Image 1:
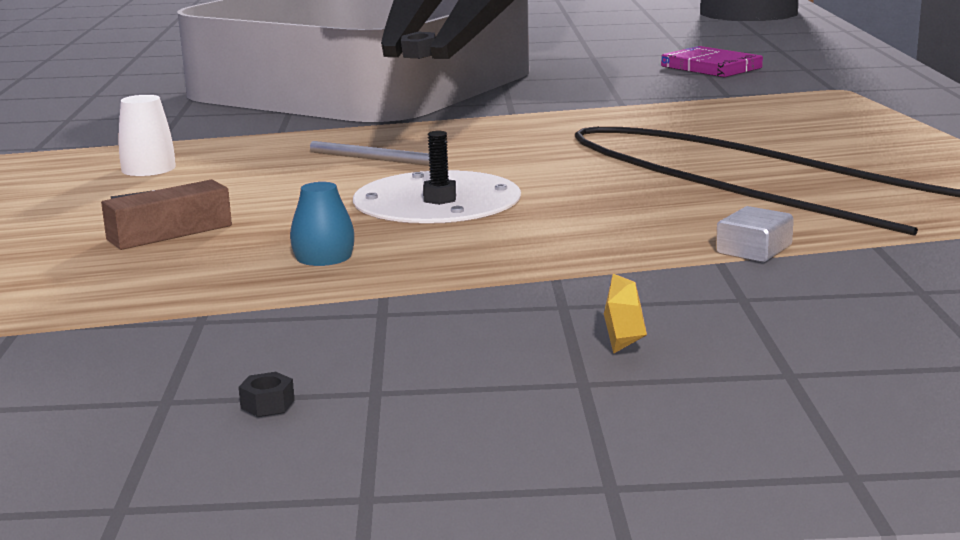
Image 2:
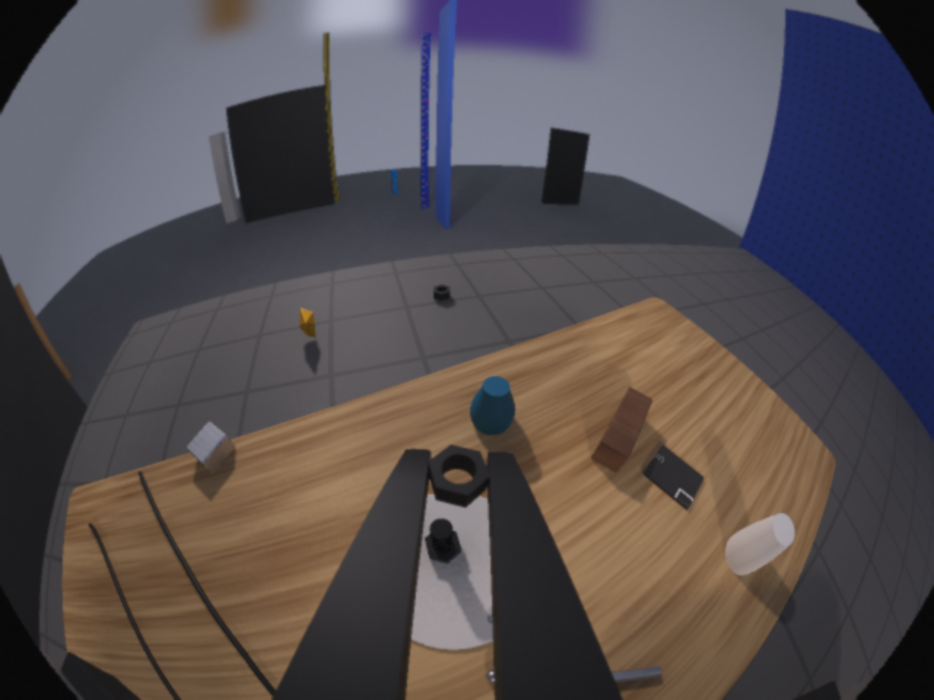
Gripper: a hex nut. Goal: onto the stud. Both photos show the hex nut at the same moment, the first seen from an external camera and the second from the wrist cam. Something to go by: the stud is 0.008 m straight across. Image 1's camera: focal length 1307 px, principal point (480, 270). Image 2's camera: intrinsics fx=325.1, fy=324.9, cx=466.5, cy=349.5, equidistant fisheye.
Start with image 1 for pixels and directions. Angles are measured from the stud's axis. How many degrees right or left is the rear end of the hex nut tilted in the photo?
4° left.
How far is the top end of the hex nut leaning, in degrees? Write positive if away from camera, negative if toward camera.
-5°
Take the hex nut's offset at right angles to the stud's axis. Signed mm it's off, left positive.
5.3 mm
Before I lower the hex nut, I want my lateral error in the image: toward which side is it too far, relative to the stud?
The left.
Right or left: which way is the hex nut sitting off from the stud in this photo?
left
